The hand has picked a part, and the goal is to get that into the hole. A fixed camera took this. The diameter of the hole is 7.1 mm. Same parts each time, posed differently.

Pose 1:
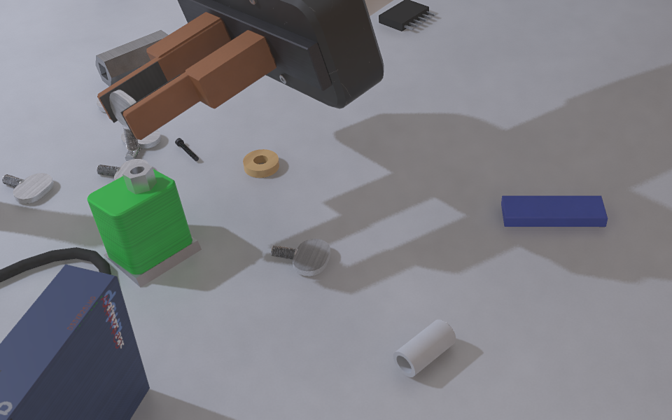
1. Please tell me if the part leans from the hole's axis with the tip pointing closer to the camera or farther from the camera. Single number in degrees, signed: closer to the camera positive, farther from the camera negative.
-9

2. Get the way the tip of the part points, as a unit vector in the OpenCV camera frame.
[-0.03, 0.77, 0.64]

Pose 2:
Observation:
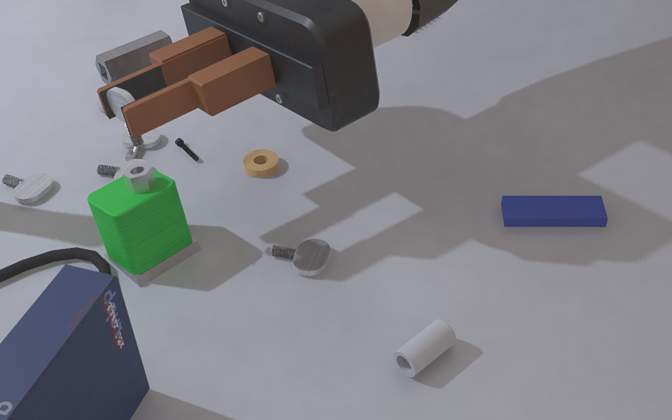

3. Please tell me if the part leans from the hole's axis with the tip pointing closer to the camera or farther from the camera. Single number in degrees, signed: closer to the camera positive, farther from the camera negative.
3

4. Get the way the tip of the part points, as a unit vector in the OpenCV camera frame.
[0.20, 0.83, 0.52]
